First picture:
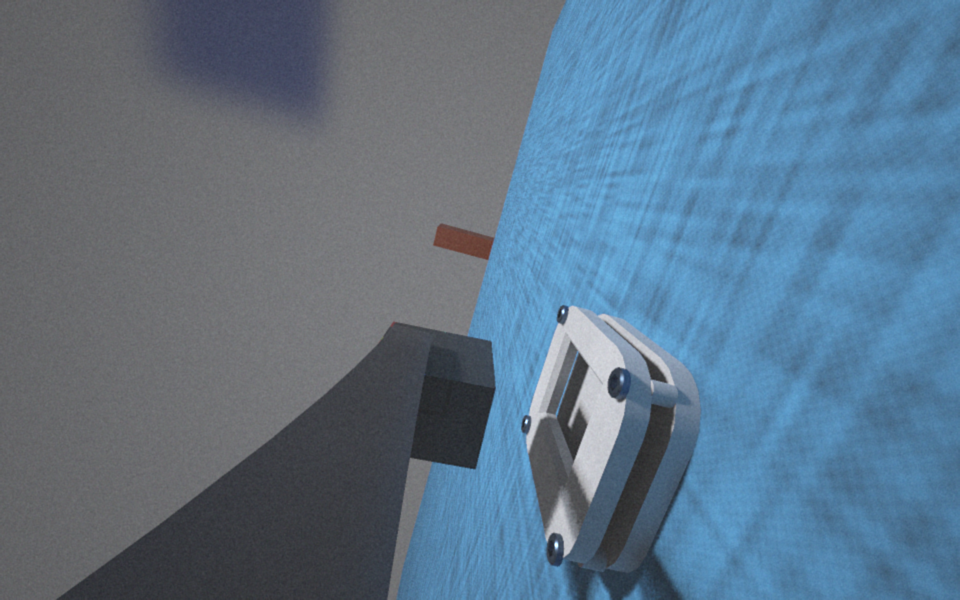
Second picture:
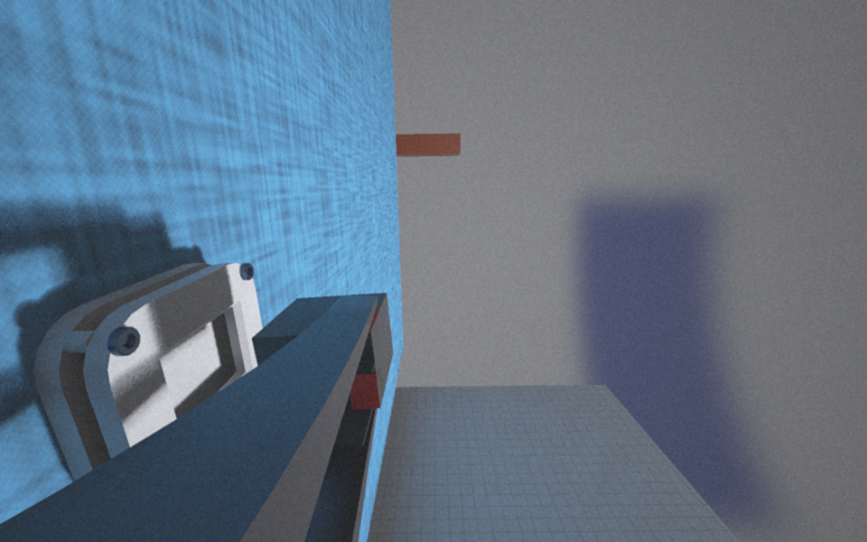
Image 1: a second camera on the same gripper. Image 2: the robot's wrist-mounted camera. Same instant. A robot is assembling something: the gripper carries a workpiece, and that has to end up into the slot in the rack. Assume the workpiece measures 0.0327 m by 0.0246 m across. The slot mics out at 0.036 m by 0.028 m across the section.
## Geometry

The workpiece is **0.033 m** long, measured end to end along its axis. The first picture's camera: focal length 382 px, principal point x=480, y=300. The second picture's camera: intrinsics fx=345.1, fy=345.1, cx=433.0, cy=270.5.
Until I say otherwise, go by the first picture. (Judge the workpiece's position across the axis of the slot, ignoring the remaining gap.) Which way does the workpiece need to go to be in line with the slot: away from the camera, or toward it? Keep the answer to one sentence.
It needs to go toward the camera.
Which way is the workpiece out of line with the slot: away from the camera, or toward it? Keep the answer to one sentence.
It is out of line away from the camera.
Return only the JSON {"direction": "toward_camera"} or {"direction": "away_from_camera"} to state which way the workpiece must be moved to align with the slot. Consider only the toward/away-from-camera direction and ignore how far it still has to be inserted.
{"direction": "toward_camera"}
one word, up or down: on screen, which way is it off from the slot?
down
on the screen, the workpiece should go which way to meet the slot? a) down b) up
b
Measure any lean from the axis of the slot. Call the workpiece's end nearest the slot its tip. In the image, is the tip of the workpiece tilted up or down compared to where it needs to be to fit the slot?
up
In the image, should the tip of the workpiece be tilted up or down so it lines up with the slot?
down
